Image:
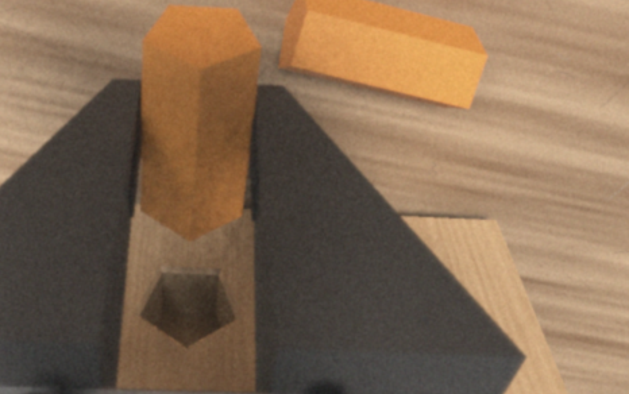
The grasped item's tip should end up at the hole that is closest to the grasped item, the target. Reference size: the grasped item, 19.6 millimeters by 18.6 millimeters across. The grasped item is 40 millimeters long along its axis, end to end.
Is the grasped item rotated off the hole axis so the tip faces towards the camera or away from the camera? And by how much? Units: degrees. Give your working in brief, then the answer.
If it were straight, the grasped item would be seen about 47° from end-on
It's seen about 44° from end-on
Its rear end leans 47 - 44 = 3° towards the camera, so its tip points away from the camera
Answer: away, 3°
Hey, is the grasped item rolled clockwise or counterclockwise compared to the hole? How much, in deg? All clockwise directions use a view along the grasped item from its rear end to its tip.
counterclockwise, 1°
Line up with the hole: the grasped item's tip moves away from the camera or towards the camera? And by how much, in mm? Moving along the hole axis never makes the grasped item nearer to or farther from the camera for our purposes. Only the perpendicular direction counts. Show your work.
Tip at (191, 201), hole at (188, 301)
Gap along the axis ≈ 33.6 mm
Pushed straight in, it lands at (187, 316)
Its miss has a component of 14.3 px towards the camera
Scale that way ≈ 3.68 px/mm
Offset = 14.3 / 3.68 = 3.9 mm
Answer: away, 3.9 mm
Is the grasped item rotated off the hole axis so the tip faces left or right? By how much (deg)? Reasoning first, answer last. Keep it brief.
Tip at (191, 201)
30 mm back along its center line: (199, 79)
If it were straight, that would be at (196, 74)
The difference has a component of 3.6 px right
At about 5.7 px/mm, that's 3.6 / 5.7 = 0.6 mm
Its rear end leans asin(0.6 / 30) = 1° that way, so its tip points left
Answer: left, 1°
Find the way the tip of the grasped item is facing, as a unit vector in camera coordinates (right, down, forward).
[-0.06, 0.82, 0.56]
